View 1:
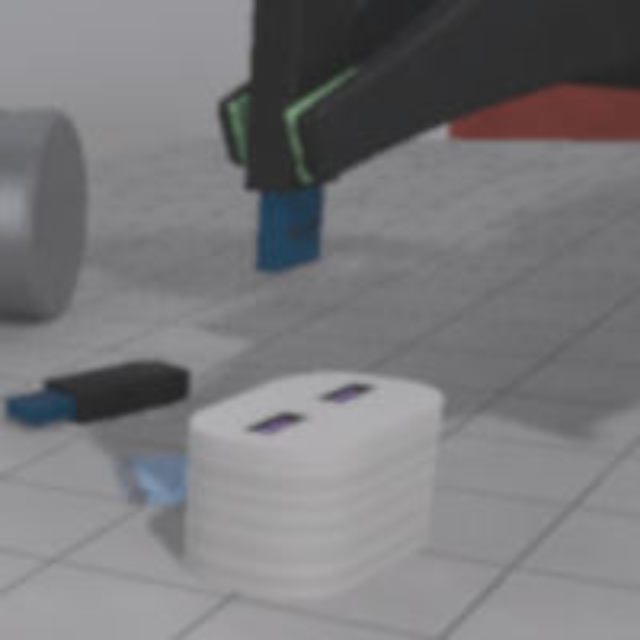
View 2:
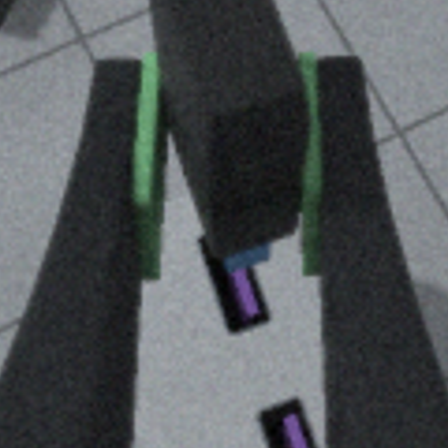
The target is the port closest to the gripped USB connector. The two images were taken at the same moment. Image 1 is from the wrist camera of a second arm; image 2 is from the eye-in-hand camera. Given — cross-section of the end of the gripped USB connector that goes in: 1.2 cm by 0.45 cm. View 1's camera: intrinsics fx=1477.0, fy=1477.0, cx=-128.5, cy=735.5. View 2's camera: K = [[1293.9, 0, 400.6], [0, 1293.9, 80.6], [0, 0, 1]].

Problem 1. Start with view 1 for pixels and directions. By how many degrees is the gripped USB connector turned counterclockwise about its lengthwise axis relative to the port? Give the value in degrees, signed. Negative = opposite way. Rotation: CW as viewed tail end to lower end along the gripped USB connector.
0

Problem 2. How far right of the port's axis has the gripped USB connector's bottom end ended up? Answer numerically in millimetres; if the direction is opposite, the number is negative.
0.1

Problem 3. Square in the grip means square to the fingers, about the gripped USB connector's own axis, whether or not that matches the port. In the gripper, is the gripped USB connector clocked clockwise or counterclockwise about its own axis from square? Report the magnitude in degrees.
19° counterclockwise
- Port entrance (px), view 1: [276, 423]
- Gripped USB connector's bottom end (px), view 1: [287, 266]
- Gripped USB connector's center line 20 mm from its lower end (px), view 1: [296, 130]
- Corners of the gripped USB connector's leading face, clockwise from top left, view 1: [253, 271], [296, 258], [320, 260], [278, 274]
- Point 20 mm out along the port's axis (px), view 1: [284, 301]
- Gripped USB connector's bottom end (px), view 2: [231, 213]
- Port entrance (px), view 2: [233, 278]
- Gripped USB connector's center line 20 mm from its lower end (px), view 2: [230, 142]
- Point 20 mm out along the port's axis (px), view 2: [232, 228]
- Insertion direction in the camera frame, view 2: [-0.11, 0.40, 0.91]
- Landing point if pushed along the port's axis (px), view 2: [232, 278]
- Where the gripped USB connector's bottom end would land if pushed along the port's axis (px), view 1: [277, 423]
